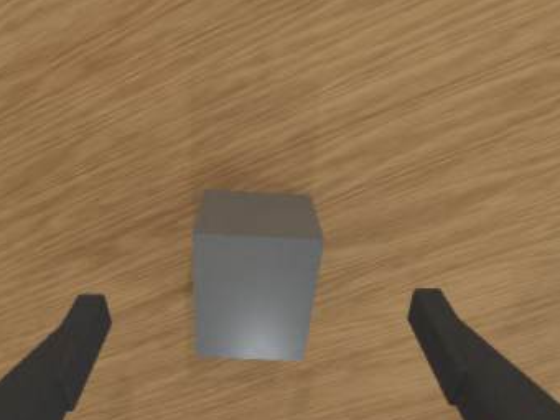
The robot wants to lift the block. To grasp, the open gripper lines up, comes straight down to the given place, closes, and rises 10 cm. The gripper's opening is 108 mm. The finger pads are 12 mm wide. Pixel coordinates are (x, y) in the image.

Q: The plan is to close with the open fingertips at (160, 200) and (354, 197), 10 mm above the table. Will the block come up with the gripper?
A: Yes.
